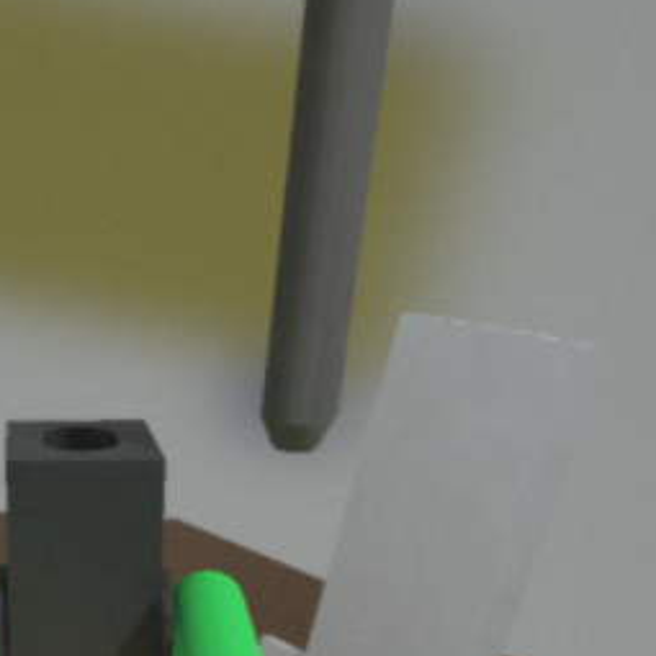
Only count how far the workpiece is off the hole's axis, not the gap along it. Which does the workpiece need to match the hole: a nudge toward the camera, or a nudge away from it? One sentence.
It needs a nudge away from the camera.

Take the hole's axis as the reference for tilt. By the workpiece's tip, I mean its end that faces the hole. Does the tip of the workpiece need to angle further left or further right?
Further right

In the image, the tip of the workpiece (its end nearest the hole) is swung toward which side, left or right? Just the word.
left

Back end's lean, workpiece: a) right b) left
a

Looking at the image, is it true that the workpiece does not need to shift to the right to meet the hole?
Yes

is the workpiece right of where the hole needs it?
yes
